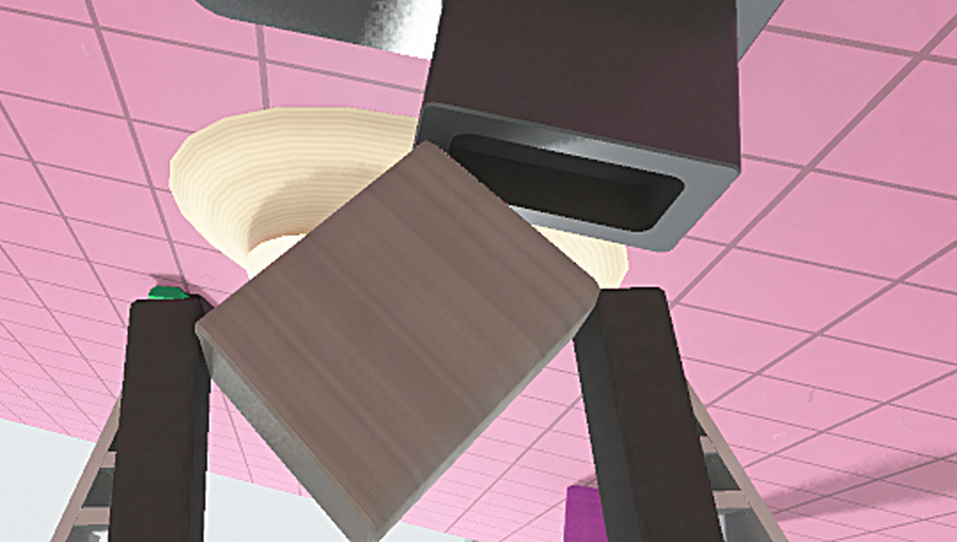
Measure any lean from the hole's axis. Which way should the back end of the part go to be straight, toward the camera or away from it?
Away from the camera, by 10°.
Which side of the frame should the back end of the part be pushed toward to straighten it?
Right
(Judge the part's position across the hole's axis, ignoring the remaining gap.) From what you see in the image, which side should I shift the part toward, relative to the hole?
The right
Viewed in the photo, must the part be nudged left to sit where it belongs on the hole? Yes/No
No
